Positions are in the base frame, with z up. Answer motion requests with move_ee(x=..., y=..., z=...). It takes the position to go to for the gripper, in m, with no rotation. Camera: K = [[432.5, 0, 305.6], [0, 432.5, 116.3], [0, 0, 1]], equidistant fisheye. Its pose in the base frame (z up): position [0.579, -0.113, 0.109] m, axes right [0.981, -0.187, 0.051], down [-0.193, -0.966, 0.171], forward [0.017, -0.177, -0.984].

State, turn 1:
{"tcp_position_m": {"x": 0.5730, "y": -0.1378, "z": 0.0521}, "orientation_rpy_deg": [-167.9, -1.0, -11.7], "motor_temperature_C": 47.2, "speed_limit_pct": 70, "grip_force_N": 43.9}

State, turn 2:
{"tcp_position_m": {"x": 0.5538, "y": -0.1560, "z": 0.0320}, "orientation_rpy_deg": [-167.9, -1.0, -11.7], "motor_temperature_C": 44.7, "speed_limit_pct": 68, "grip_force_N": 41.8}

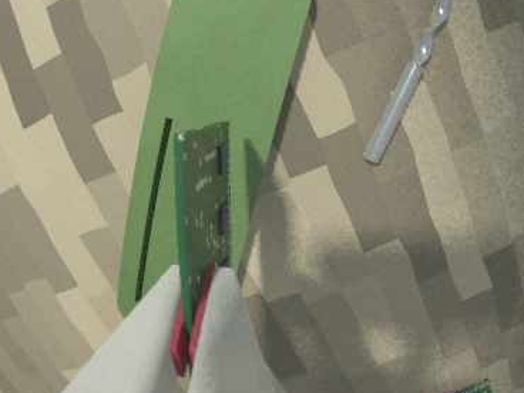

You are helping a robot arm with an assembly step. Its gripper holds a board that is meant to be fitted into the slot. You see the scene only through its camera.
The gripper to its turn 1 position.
move_ee(x=0.5730, y=-0.1378, z=0.0521)
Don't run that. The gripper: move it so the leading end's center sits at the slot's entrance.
move_ee(x=0.5263, y=-0.1517, z=0.0140)
